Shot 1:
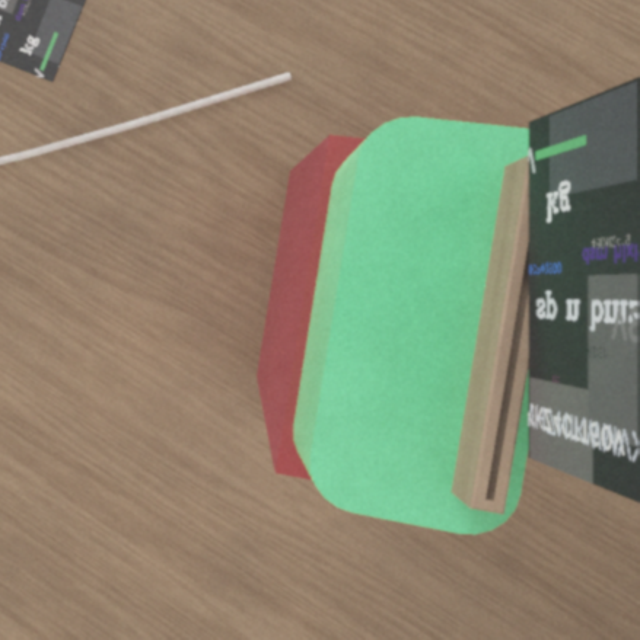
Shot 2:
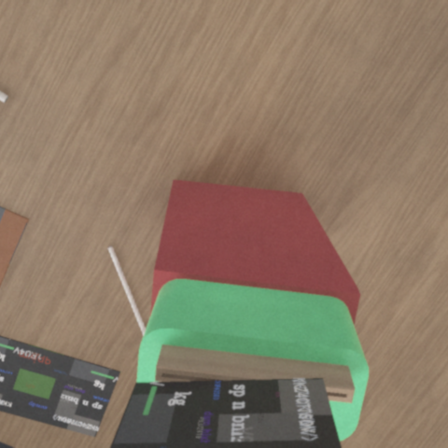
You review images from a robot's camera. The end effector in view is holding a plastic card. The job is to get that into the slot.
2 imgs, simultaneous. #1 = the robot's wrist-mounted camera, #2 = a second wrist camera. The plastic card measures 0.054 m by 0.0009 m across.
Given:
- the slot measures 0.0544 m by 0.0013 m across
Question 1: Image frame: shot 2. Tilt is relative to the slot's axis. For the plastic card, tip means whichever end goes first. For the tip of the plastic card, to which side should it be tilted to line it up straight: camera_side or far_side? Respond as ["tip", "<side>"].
["tip", "camera_side"]
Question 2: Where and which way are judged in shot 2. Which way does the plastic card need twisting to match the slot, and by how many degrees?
Clockwise, 9°
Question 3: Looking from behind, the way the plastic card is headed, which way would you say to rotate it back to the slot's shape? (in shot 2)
Clockwise.
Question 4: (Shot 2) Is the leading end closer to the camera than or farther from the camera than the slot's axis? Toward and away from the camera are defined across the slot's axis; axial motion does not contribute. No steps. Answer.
closer
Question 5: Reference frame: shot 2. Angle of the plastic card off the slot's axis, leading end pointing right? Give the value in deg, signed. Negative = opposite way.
0
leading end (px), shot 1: [530, 289]
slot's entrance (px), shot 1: [517, 335]
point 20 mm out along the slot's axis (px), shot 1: [564, 341]
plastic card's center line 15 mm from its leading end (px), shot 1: [578, 289]
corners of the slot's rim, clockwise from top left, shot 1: [539, 174], [547, 175], [494, 494], [486, 493]
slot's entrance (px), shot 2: [255, 385]
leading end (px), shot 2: [229, 381]
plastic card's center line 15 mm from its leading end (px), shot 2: [227, 408]
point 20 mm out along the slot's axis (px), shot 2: [255, 431]
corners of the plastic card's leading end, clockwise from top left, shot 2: [140, 381], [318, 377], [318, 380], [141, 384]
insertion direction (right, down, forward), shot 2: [0.01, -0.32, 0.95]
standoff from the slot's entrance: 0.4 mm
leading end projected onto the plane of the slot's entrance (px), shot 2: [229, 380]
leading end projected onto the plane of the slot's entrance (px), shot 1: [529, 289]
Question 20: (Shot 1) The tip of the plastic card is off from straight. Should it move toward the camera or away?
away
